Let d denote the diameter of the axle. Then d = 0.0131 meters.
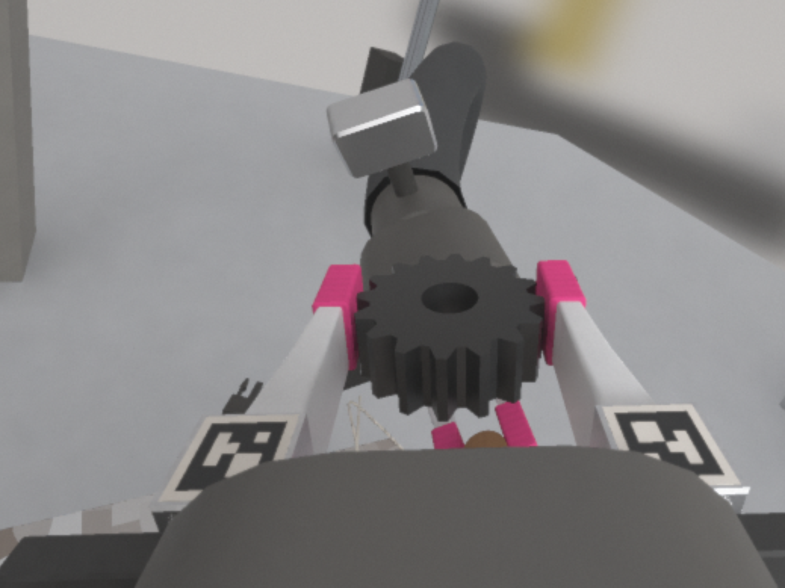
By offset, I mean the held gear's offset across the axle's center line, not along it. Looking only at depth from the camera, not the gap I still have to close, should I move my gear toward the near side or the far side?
Toward the near side.
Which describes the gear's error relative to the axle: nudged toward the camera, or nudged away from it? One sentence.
It's nudged away from the camera.
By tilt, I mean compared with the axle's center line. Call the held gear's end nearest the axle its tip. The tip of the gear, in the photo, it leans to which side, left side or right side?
left
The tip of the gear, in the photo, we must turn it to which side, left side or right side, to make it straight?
right
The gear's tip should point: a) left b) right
b
